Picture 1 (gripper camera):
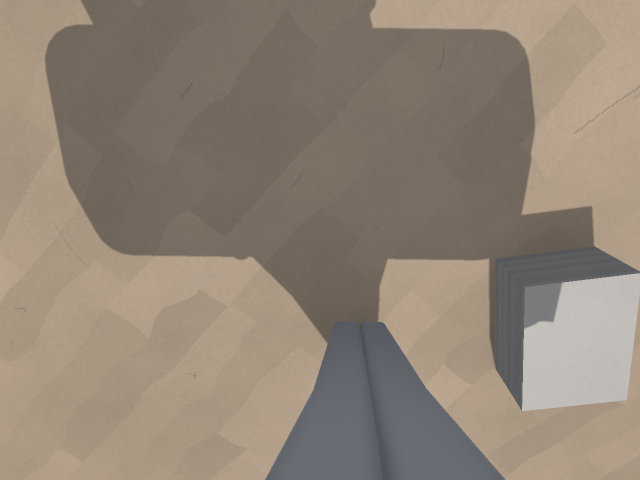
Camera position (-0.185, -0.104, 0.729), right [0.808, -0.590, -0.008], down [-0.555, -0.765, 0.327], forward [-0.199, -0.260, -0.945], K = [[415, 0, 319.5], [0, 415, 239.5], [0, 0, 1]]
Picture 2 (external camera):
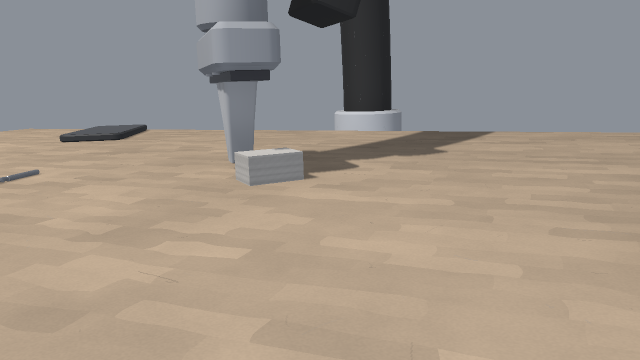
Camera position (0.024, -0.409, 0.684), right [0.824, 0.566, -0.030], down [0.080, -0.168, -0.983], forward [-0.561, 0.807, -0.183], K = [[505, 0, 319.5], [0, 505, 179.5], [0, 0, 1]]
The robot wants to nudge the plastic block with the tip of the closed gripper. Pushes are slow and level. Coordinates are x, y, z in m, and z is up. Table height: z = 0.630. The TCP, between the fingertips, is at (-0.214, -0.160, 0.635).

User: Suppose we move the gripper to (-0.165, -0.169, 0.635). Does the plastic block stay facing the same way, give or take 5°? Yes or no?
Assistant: No

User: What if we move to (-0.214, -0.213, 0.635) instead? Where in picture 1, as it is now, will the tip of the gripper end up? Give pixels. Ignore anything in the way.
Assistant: (459, 470)
